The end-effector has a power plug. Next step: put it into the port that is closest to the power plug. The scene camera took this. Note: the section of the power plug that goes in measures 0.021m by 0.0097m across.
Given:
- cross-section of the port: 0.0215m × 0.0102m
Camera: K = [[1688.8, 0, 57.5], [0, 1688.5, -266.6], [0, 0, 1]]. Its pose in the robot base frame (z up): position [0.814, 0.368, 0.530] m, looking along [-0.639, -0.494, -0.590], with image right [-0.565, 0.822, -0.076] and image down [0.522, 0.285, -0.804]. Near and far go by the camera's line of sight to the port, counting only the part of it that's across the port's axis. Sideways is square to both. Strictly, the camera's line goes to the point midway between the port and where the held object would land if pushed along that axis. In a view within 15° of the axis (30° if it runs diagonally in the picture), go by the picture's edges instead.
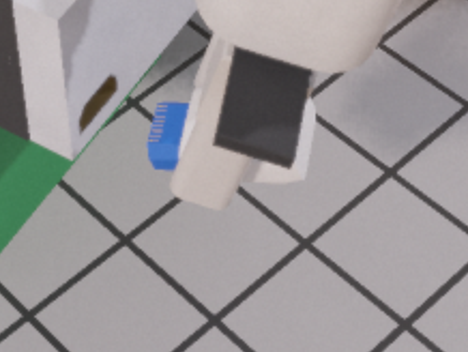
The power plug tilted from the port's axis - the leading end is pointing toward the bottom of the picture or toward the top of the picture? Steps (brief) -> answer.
Leading end at (156, 132)
30 mm back along its center line: (247, 134)
If it were straight, that would be at (240, 171)
The difference has a component of 36.7 px toward the top of the picture
At about 3.31 px/mm, that's 36.7 / 3.31 = 11.1 mm
Its back end leans asin(11.1 / 30) = 22° that way, so its leading end points toward the bottom of the picture
Final answer: down

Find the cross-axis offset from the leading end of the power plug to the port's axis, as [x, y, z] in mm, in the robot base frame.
[-1.2, 0.0, 0.0]

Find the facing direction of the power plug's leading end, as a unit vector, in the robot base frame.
[0.28, -0.93, -0.24]

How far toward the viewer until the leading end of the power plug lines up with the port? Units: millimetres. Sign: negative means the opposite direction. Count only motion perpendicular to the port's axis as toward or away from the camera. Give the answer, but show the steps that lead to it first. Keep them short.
Leading end at (156, 132), port at (98, 101)
Gap along the axis ≈ 23.0 mm
Pushed straight in, it lands at (96, 103)
Its miss has a component of 0.9 px toward the viewer
Scale that way ≈ 1.26 px/mm
Offset = 0.9 / 1.26 = 0.7 mm
Final answer: -0.7

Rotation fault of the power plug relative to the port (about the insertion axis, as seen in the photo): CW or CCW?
CCW

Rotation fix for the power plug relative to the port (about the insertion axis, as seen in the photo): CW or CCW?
CW
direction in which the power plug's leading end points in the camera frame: [-0.90, 0.08, 0.42]
